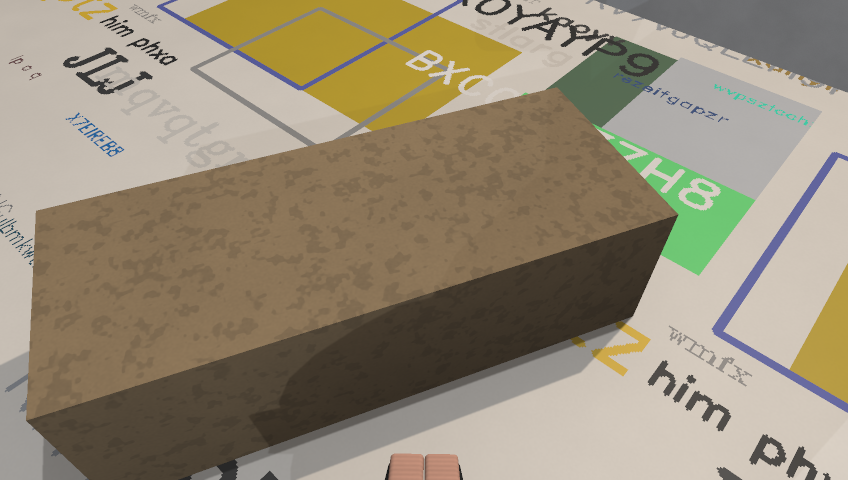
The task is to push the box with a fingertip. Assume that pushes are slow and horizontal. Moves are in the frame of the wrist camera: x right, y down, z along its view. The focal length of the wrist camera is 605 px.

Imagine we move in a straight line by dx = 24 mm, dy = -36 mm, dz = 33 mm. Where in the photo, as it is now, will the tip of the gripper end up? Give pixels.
(507, 303)

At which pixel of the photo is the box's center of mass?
(363, 268)

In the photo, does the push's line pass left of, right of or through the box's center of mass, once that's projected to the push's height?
Right of it

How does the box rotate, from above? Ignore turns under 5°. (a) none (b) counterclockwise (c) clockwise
b

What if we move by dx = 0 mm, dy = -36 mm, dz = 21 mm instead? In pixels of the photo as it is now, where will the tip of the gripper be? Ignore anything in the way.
(424, 306)
